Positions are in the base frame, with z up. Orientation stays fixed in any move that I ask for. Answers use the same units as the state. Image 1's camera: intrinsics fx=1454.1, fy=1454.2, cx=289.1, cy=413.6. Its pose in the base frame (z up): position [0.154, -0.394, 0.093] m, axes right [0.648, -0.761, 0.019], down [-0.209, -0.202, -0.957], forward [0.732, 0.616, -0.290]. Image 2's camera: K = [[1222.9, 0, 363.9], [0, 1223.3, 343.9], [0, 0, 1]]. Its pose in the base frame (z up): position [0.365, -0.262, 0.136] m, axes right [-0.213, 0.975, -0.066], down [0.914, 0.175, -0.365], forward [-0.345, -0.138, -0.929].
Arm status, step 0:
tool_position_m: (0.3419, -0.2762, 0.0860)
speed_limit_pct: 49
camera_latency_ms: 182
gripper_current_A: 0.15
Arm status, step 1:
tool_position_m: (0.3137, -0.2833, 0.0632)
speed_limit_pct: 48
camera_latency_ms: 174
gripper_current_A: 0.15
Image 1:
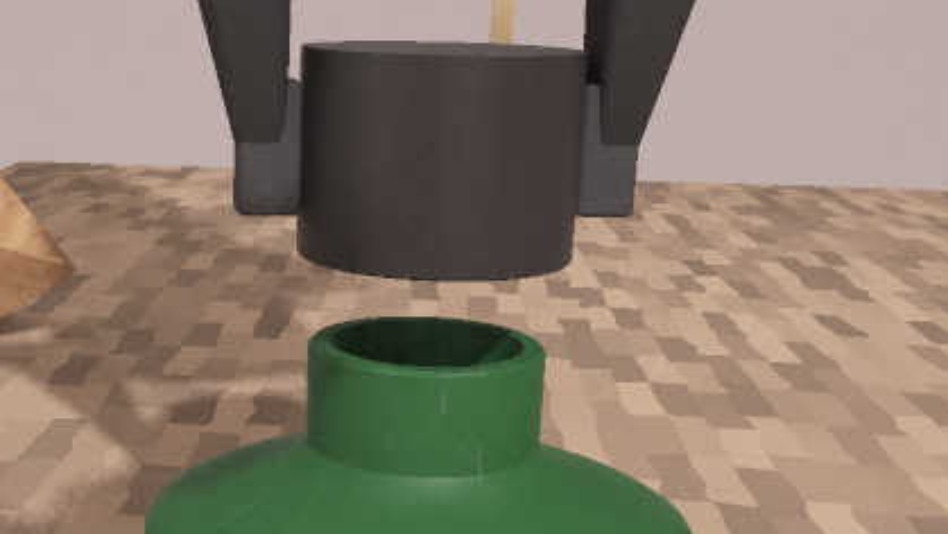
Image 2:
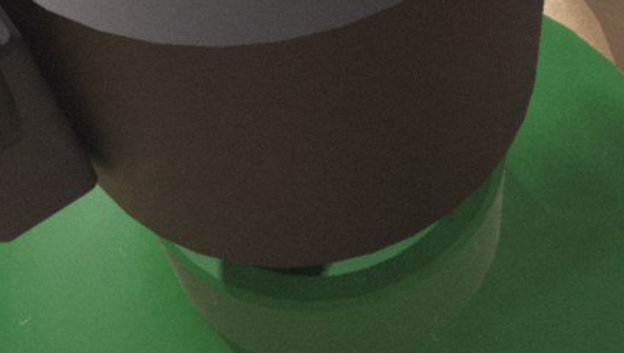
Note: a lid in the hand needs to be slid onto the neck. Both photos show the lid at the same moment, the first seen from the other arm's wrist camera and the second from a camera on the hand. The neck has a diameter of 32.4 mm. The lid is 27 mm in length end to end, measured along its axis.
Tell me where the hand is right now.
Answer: (0.3137, -0.2833, 0.0632)
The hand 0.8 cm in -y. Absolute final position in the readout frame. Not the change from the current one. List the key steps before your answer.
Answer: Now at (0.3137, -0.2833, 0.0632)
Move by (0.0000, -0.0080, 0.0000)
x: 0.3137 + 0.0000 = 0.3137
y: -0.2833 - 0.0080 = -0.2913
z: 0.0632 + 0.0000 = 0.0632
Final answer: (0.3137, -0.2913, 0.0632)
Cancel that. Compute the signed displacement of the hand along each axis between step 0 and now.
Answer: (-0.0282, -0.0071, -0.0228)
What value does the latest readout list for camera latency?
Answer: 174 ms
